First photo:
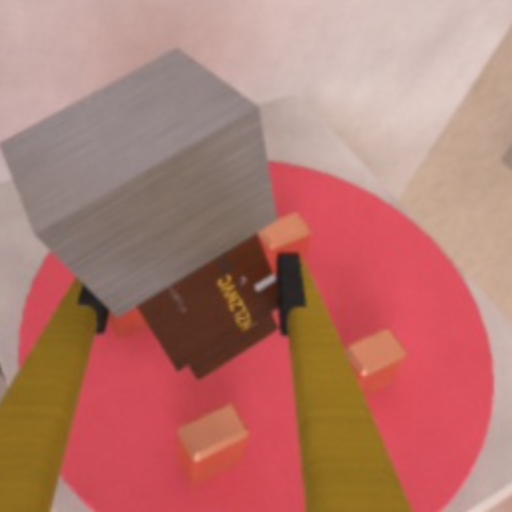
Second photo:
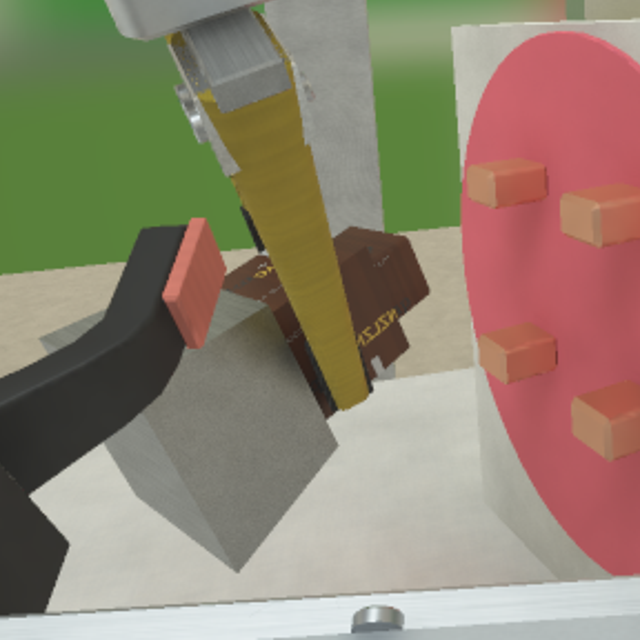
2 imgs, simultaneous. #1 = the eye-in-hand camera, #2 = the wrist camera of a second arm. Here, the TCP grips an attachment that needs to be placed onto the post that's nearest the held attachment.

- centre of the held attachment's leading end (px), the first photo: [226, 335]
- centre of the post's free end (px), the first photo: [214, 428]
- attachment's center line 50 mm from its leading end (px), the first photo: [162, 214]
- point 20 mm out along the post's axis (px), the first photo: [217, 402]
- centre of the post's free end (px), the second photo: [576, 220]
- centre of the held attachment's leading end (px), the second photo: [389, 258]
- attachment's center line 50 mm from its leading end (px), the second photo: [240, 370]
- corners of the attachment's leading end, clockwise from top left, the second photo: [349, 224], [408, 235], [432, 294], [373, 279]
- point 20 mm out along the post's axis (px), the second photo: [521, 231]
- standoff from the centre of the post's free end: 63.2 mm
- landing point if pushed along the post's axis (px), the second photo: [576, 221]
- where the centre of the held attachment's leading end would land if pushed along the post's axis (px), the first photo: [213, 427]

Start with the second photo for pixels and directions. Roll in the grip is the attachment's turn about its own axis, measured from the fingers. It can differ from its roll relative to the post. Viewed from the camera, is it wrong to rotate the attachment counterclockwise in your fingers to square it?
Yes

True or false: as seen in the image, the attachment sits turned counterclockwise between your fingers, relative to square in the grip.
True

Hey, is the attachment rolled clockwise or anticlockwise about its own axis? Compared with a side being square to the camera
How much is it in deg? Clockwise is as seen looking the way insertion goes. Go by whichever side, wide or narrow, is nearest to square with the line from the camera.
clockwise, 27.6°

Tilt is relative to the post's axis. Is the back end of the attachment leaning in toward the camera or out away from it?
toward

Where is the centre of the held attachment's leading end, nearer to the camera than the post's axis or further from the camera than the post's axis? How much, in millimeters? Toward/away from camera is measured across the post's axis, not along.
0.0 mm

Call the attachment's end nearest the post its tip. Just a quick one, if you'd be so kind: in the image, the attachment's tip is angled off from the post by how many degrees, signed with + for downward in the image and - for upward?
-23.5°

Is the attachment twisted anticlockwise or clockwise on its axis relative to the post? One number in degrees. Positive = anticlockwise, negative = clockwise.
-1.7

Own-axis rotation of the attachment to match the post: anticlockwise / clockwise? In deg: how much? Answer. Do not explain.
anticlockwise, 1.7°
